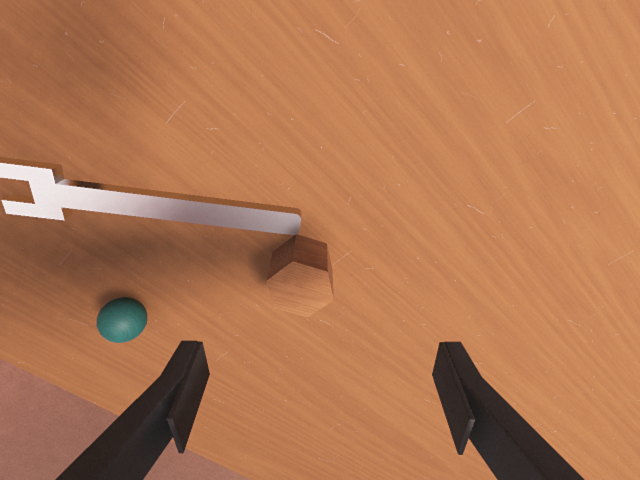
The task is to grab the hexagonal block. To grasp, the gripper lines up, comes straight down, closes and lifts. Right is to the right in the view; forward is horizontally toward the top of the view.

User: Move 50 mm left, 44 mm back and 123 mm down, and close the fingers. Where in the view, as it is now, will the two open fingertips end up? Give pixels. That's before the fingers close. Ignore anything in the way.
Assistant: (196, 274) and (320, 275)

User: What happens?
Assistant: A finger hits the hexagonal block on the way in.
